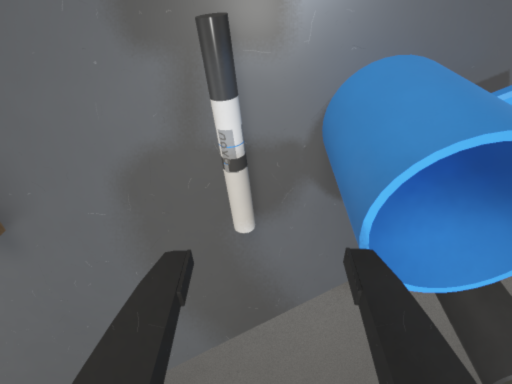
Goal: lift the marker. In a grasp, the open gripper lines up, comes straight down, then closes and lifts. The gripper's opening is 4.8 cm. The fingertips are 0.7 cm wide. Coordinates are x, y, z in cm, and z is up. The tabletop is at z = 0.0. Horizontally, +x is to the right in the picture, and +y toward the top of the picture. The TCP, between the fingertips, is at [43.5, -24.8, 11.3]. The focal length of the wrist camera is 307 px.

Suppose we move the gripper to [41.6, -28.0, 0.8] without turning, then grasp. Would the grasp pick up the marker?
Yes

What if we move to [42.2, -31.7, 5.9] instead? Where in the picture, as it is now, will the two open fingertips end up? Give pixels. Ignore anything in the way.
[201, 264] and [281, 263]

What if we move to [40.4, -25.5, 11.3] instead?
[102, 269] and [244, 268]

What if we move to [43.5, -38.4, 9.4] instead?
[224, 377] and [300, 377]
